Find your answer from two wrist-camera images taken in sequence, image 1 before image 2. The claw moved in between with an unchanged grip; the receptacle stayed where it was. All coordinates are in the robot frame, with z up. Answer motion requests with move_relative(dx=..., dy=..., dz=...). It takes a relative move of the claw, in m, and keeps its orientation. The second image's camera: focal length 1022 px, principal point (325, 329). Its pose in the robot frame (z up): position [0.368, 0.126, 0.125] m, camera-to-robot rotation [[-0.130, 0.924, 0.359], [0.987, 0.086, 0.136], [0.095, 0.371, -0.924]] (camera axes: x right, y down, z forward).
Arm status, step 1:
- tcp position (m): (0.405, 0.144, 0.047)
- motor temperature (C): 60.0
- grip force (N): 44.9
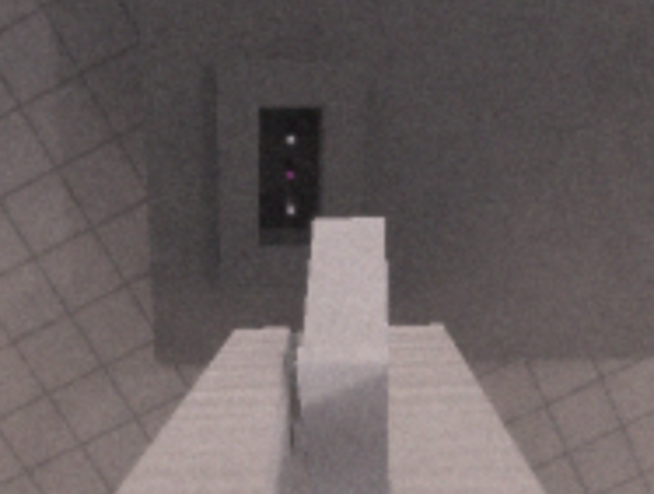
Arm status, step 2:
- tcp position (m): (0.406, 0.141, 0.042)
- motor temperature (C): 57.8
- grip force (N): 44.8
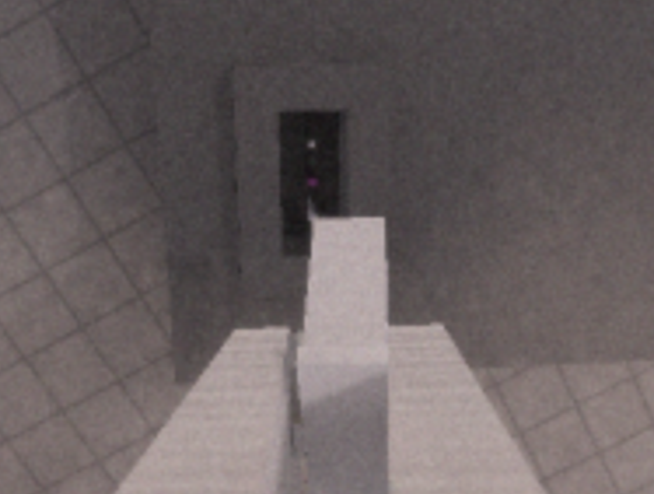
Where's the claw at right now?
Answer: (0.406, 0.141, 0.042)
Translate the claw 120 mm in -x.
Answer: move_relative(dx=-0.120, dy=0.000, dz=0.000)
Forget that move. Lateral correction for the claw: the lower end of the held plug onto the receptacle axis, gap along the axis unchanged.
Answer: move_relative(dx=-0.006, dy=-0.004, dz=0.000)
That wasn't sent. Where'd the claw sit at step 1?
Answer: (0.405, 0.144, 0.047)
